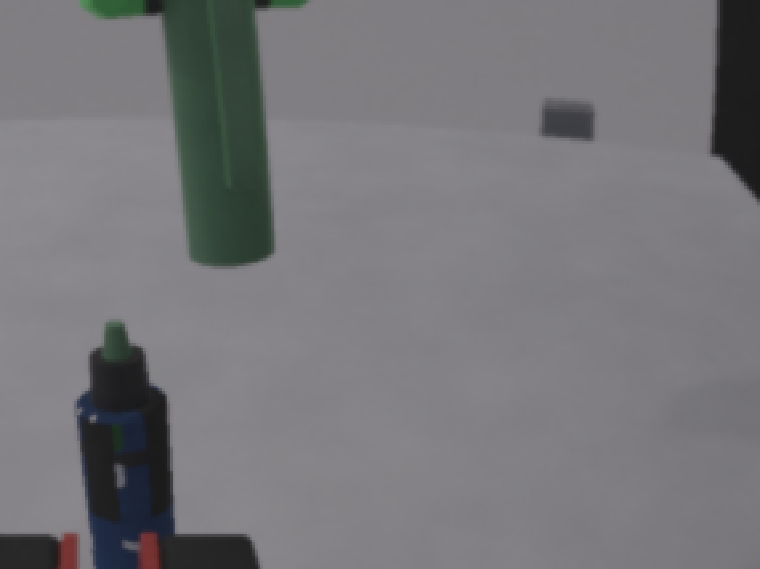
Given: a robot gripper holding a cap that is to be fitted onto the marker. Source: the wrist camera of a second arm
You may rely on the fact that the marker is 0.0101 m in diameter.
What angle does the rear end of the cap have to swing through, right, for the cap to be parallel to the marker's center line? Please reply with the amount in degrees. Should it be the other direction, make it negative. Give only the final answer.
2

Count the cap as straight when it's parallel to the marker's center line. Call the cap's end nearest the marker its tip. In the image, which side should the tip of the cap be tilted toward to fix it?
Left

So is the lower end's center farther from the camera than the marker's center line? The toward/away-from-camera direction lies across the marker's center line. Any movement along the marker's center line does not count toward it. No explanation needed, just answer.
No

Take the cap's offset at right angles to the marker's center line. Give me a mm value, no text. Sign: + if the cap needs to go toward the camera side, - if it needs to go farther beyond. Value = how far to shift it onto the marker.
-2.2

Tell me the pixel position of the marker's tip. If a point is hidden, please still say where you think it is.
(114, 323)

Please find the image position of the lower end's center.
(231, 253)

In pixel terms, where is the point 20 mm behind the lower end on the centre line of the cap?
(219, 122)

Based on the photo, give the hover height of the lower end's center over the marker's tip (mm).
11.0

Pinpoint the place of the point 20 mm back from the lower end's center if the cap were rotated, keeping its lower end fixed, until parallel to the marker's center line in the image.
(225, 121)

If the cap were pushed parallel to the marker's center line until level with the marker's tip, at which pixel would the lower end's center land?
(234, 321)
